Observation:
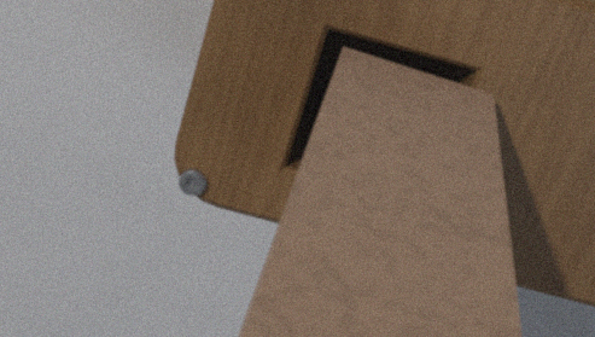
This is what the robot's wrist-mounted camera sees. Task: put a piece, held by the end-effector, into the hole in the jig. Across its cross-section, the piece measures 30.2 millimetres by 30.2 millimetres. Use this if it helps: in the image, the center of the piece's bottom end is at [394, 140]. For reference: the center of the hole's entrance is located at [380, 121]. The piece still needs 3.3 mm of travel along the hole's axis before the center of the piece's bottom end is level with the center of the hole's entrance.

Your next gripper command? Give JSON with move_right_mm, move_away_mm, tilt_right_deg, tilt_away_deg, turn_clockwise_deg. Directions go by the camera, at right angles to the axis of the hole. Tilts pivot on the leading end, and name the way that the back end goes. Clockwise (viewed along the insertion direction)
{"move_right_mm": -2.2, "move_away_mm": -3.0, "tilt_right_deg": 6, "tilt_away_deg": 3, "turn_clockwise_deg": 0}
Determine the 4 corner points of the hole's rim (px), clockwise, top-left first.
[328, 30], [477, 72], [429, 207], [285, 168]
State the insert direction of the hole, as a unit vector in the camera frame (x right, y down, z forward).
[0.00, -0.31, 0.95]
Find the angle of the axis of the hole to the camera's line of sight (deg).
22
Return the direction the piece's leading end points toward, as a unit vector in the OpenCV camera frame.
[0.12, -0.28, 0.95]
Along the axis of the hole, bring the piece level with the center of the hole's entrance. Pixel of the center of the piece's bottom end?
[393, 133]
